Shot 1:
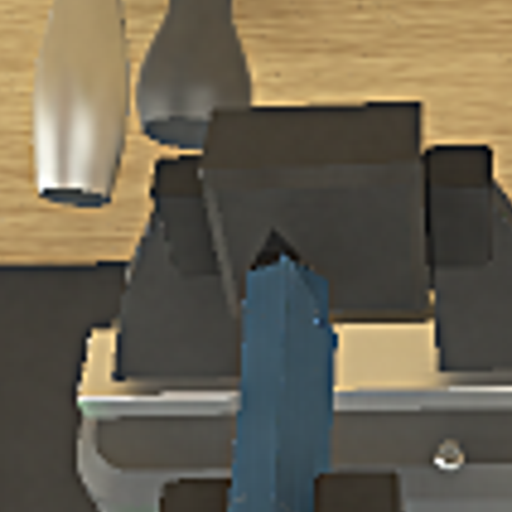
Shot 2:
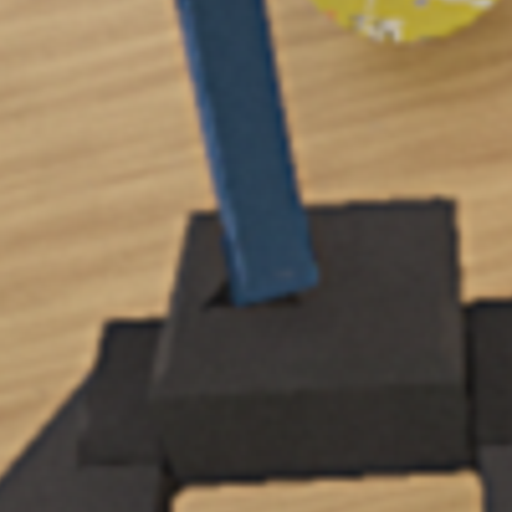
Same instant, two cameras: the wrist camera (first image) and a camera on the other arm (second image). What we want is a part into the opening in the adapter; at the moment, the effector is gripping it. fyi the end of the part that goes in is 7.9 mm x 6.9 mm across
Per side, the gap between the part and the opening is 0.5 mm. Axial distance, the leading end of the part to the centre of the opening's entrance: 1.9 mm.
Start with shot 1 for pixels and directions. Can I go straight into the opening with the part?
No. Tilt the part's tail end 2° left, pivoting on its tip. Turn it 19° clockwise, as seen from its tail end. Move the part 2.5 mm left and 0.9 mm closer to the camera. Then push it straight in.
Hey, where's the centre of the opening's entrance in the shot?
[278, 260]
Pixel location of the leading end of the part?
[295, 276]
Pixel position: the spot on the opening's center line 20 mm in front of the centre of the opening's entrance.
[264, 366]
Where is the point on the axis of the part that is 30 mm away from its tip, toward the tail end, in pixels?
[284, 450]
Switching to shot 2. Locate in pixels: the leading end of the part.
[272, 280]
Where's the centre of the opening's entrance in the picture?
[253, 285]
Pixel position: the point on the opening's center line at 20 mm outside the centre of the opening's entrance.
[211, 117]
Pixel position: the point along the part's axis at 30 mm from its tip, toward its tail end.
[218, 5]
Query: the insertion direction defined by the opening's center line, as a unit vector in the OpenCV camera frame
[0.05, 0.73, 0.69]
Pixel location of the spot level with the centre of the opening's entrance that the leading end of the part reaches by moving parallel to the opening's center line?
[275, 294]
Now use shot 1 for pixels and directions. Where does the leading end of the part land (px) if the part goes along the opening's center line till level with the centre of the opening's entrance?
[296, 267]
